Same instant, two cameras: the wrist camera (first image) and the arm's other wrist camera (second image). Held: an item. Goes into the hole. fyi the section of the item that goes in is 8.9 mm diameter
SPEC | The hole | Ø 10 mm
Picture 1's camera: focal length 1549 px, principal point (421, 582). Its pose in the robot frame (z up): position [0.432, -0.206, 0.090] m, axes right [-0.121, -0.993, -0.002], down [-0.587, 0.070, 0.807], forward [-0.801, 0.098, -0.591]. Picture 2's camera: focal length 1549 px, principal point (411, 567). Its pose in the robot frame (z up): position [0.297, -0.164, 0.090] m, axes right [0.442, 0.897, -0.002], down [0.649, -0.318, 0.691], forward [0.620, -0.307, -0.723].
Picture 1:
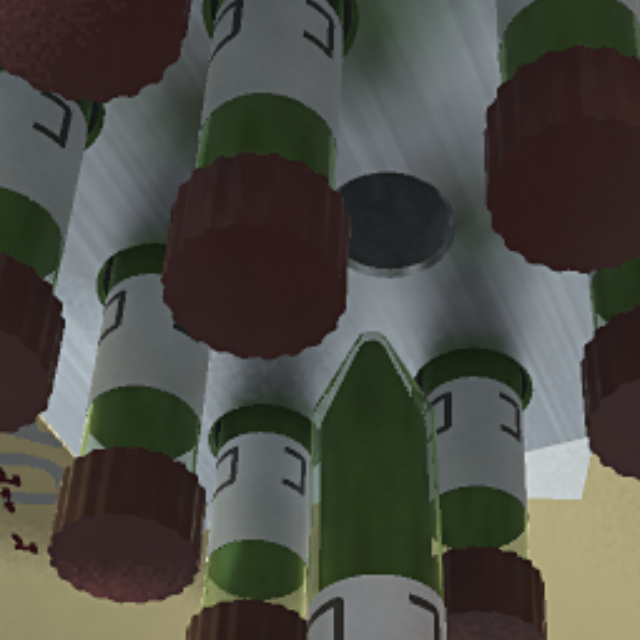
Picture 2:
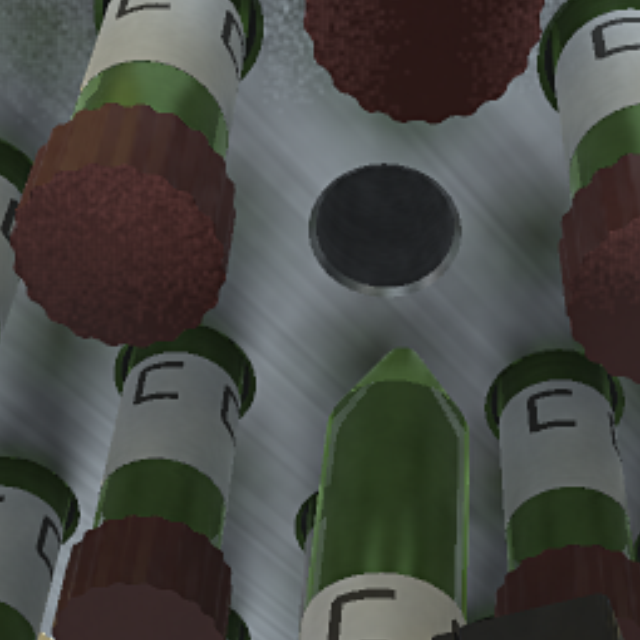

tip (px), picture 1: (371, 341)
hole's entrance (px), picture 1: (388, 226)
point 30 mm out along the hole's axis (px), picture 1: (381, 517)
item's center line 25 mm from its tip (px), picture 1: (376, 618)
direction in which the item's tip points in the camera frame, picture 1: [-0.03, -0.81, 0.58]
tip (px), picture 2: (402, 360)
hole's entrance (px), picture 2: (385, 232)
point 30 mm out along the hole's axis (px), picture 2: (377, 509)
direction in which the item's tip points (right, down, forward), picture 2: [0.04, -0.69, 0.72]
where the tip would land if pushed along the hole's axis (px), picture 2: (404, 243)
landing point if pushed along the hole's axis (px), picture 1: (375, 214)

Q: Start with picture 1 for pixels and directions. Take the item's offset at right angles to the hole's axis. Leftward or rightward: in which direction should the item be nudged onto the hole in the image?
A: Rightward

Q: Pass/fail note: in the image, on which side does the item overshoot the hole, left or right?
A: Left

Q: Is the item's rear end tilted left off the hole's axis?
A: no

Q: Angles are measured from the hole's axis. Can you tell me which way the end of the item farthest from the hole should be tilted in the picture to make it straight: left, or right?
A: Left

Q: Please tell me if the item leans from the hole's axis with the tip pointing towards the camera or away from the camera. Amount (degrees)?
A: 0°

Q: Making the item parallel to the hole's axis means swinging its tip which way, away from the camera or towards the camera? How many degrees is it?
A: 0°

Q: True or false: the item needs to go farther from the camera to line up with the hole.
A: True

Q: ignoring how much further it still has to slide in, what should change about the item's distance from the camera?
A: make it farther

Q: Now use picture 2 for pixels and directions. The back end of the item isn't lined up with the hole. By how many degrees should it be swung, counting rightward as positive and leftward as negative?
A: +2°

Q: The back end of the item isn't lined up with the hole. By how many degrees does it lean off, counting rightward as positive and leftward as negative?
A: -2°

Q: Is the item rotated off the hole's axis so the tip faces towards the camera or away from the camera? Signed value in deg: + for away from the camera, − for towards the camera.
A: 0
